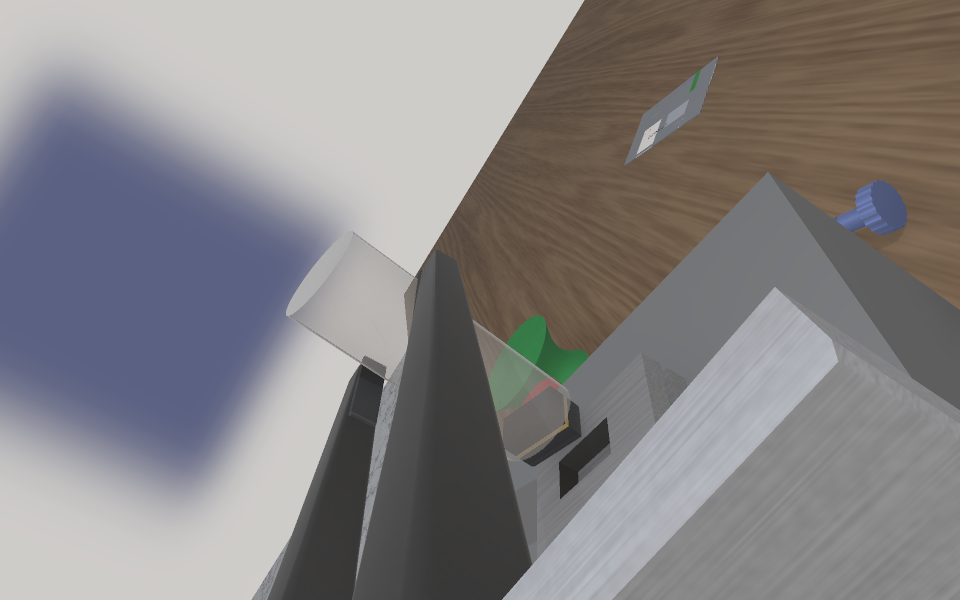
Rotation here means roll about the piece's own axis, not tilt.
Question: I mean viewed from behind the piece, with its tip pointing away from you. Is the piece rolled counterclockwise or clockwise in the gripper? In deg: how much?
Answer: Clockwise, 14 degrees
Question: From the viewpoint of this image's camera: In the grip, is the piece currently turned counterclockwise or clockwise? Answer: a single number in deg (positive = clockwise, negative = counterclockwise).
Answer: +14
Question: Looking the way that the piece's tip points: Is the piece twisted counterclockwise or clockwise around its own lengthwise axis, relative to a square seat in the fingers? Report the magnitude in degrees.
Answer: Clockwise, 14 degrees
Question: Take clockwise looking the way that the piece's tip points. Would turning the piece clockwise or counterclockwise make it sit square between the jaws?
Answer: Counterclockwise
